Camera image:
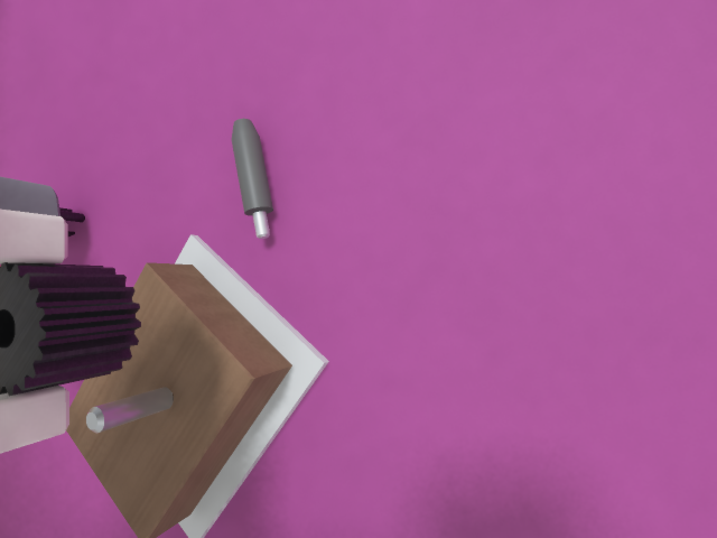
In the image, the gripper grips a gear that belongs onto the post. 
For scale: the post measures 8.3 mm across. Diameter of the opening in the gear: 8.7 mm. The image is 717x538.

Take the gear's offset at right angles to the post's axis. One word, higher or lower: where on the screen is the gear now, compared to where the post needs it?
higher
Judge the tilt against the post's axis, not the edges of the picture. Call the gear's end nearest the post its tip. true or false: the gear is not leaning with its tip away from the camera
false
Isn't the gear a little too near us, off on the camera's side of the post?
Yes
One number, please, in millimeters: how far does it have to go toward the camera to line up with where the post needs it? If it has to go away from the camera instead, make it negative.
-26.7 mm
